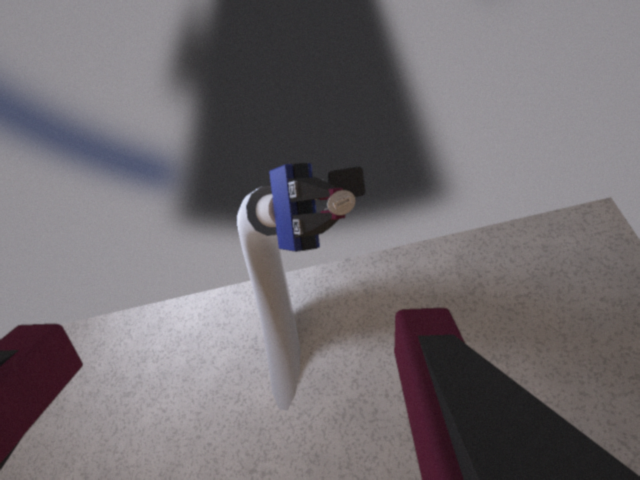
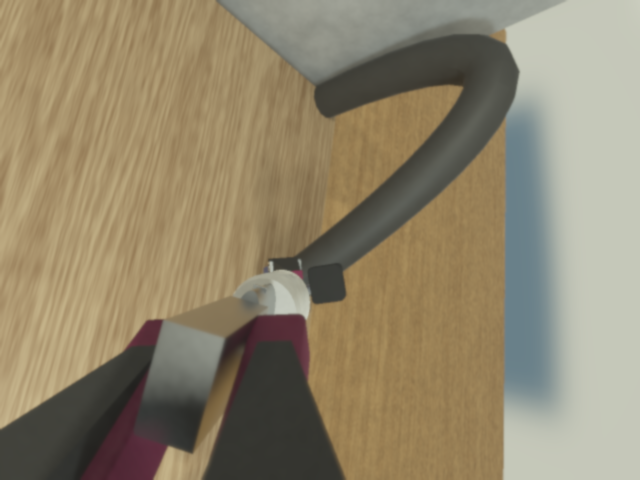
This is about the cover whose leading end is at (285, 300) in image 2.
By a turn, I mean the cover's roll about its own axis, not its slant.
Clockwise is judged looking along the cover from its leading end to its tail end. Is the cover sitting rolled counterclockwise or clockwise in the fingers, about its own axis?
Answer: counterclockwise
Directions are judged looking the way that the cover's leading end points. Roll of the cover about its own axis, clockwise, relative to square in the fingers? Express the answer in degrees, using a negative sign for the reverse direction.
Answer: 18
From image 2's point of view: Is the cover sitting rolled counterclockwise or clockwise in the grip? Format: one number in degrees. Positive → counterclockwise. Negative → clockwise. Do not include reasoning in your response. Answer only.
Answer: -18
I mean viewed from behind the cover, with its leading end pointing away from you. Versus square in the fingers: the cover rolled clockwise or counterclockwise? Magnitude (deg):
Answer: 18° clockwise
